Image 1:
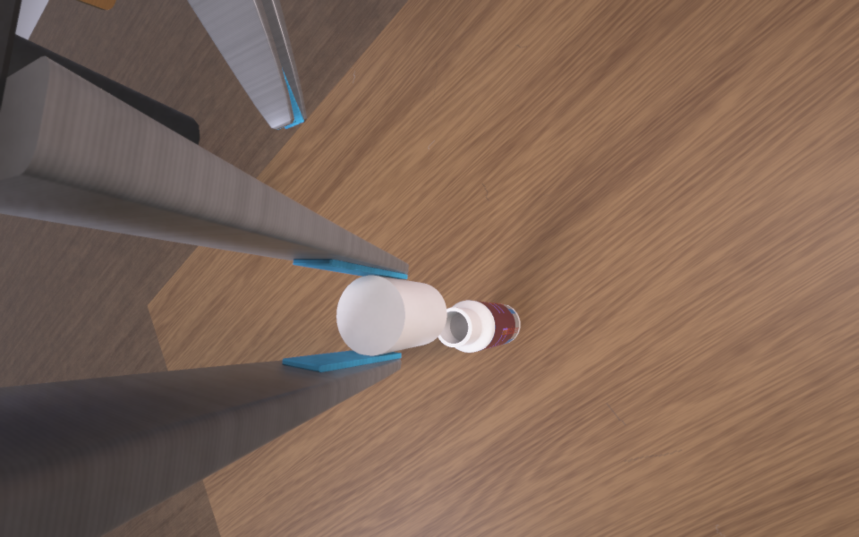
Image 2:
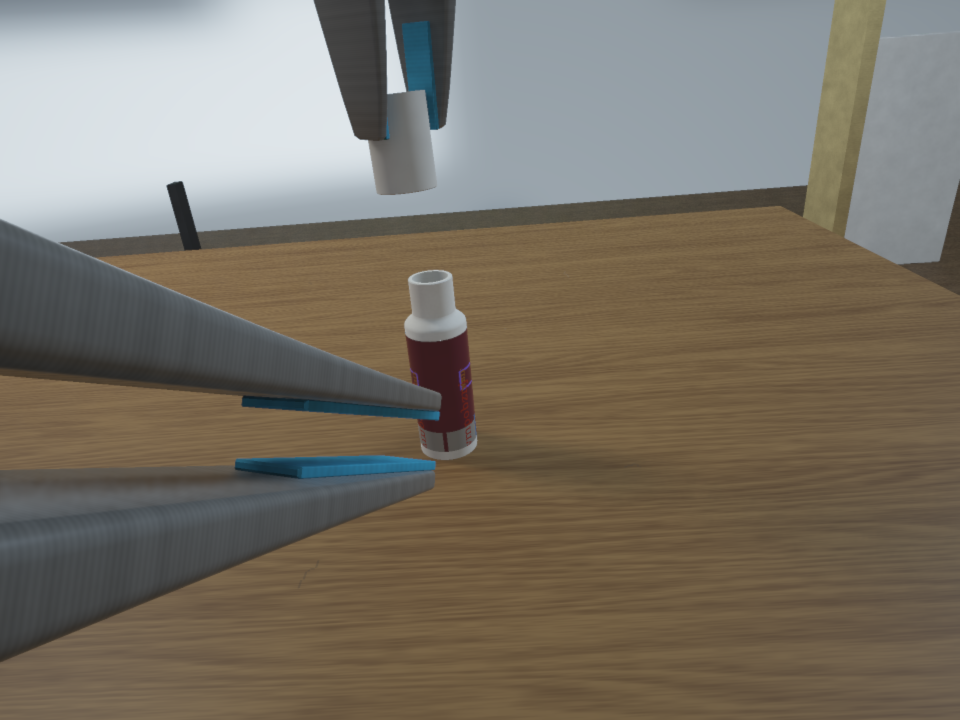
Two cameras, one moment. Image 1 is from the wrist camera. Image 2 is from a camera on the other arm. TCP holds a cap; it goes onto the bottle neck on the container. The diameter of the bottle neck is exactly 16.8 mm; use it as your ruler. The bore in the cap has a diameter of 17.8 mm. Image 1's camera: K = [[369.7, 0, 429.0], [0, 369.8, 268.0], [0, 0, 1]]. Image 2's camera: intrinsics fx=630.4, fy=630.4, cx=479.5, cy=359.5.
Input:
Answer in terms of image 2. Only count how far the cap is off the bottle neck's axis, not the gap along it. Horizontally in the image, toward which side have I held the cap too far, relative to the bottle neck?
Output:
The left.

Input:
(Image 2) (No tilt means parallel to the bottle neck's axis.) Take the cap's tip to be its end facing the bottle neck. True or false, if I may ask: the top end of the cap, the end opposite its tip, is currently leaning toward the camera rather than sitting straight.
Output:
False

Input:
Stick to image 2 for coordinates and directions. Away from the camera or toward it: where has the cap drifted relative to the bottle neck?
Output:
Toward it

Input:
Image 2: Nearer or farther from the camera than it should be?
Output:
nearer

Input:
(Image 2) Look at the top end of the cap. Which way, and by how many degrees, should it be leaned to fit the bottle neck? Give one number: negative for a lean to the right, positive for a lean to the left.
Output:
-2°

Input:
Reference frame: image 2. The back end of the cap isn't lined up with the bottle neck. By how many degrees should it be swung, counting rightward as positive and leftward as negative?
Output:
+2°

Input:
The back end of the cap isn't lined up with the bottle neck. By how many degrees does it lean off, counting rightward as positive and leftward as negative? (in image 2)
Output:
-2°
